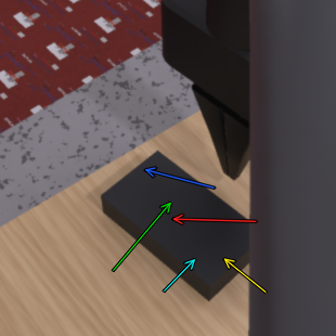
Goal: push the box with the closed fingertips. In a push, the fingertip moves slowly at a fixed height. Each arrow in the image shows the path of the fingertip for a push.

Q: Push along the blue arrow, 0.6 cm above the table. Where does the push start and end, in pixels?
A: From (214, 187) to (146, 169)

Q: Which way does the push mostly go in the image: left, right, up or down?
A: left

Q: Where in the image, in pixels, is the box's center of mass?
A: (182, 222)

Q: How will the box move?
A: It slides, and turns counterclockwise by about 15° (seen from above).
